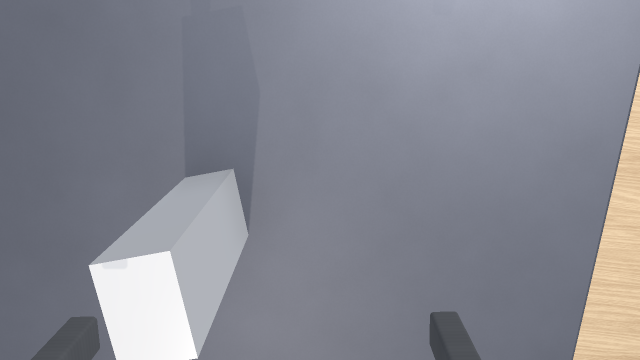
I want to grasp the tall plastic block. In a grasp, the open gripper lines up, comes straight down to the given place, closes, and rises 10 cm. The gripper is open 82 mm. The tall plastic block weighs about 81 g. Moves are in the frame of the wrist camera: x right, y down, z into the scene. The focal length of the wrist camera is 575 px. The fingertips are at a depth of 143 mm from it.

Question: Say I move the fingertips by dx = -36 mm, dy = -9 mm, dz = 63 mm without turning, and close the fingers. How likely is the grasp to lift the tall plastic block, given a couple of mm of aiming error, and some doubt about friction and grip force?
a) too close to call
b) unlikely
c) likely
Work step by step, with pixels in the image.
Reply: Open fingertips: (66, 261) and (295, 258)
Their height above the table: 73 mm
Way in: clear.
The fingers overlap it by 42 mm from their tips.
Width at the pads: 24 mm
Once gripped, the pads press on it about 10° from head-on.
Weight: about 81 g
Center of mass: (189, 246), 1 mm horizontally from the middle of where it's gripped
The pads can hold that.
Answer: c
